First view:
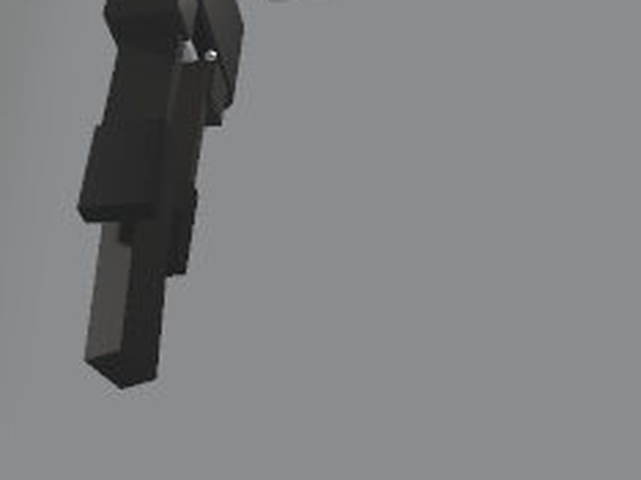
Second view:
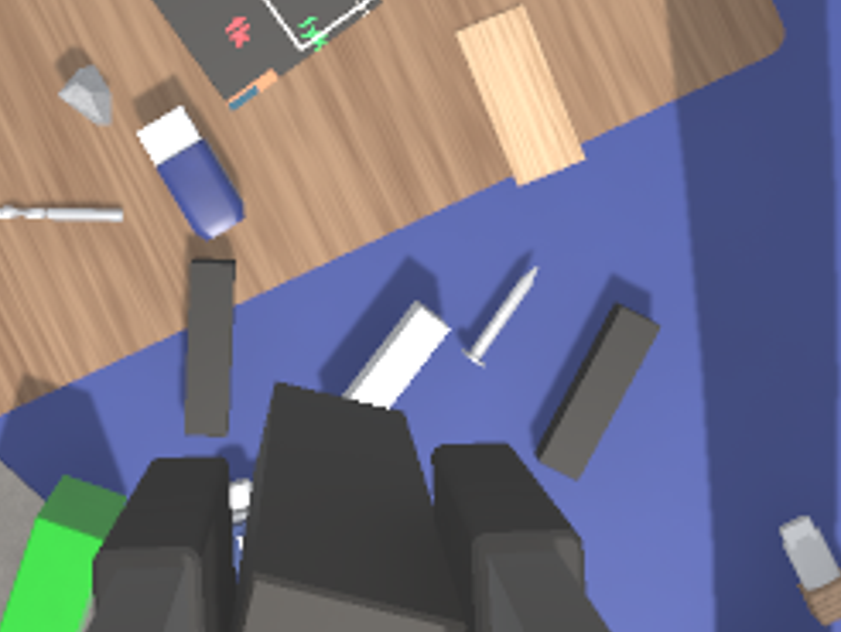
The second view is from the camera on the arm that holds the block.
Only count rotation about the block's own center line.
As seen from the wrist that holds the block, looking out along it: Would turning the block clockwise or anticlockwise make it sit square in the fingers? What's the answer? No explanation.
anticlockwise

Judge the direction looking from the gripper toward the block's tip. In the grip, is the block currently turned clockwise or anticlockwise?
clockwise

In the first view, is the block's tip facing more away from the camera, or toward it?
toward
